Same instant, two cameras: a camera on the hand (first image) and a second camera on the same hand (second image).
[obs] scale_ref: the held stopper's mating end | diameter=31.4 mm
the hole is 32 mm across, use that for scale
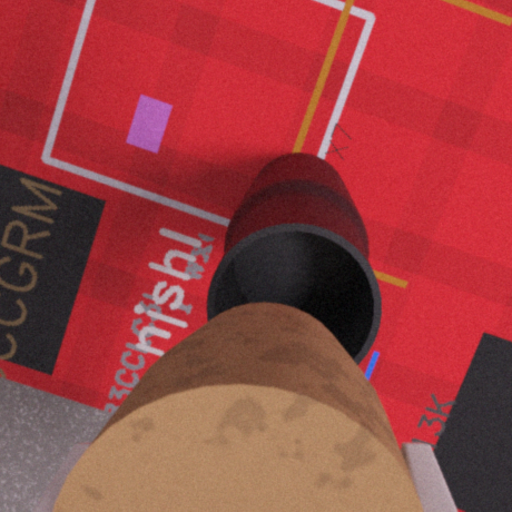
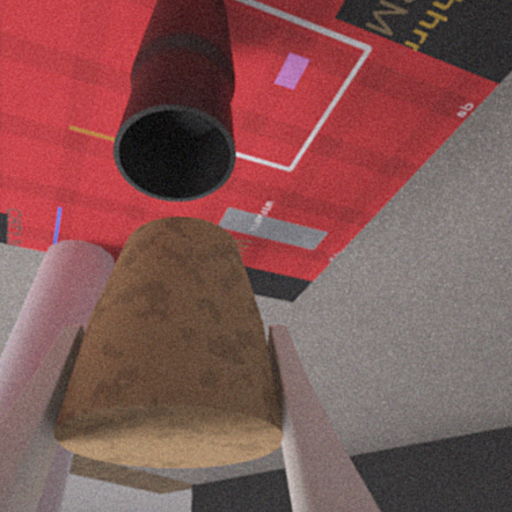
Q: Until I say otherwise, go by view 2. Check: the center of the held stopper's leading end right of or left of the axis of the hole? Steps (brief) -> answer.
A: Leading end at x=182, y=254, hole at x=174, y=158
Gap along the axis ≈ 32.9 mm
Pushed straight in, it lands at x=188, y=160
Its miss has a component of 13.4 px right
Scale that way ≈ 3.49 px/mm
Offset = 13.4 / 3.49 = 3.8 mm
So: Right
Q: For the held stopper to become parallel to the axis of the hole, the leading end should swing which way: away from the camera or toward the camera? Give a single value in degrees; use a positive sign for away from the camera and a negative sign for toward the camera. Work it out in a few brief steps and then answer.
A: If it were straight, the held stopper would be seen about 53° from end-on
It's seen about 54° from end-on
Its rear end leans 54 - 53 = 1° away from the camera, so its leading end points toward the camera
So: +1
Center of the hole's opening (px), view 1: x=294, y=309
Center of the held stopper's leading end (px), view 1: x=264, y=385
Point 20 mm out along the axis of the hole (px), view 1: x=292, y=352
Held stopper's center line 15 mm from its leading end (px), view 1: x=256, y=444
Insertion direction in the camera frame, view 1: [0.00, -0.15, 0.99]
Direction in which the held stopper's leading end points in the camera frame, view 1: [0.00, -0.14, 0.99]
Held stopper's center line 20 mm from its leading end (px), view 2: x=176, y=348
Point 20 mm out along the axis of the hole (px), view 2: x=169, y=209
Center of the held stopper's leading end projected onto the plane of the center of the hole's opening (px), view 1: x=275, y=305
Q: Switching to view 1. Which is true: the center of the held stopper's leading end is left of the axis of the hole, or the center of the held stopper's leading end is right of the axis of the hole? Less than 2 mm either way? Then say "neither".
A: Left
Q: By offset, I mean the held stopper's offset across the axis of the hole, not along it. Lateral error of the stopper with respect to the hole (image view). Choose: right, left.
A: Left
